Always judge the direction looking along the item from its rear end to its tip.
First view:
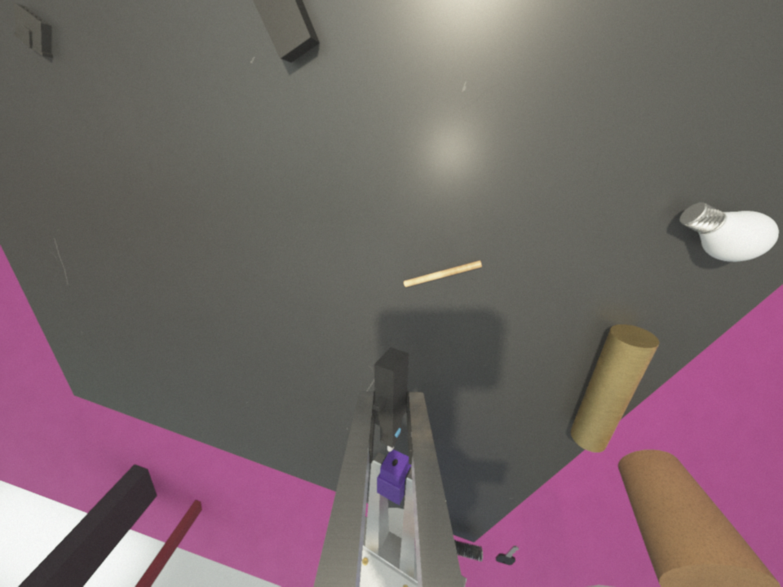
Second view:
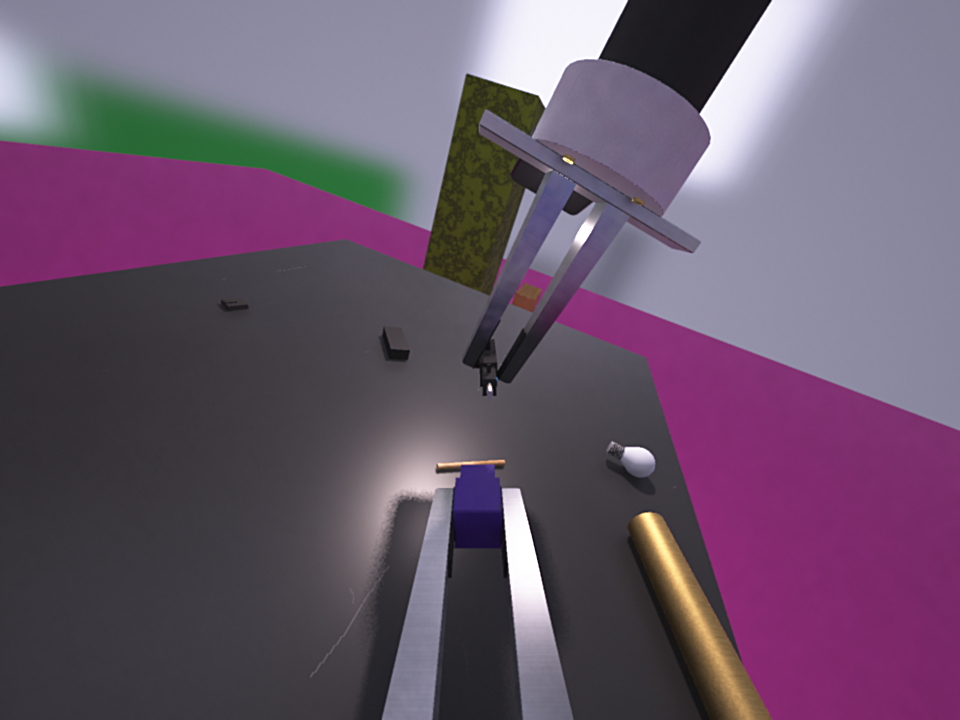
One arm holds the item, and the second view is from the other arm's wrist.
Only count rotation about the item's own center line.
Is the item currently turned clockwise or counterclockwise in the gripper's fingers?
clockwise
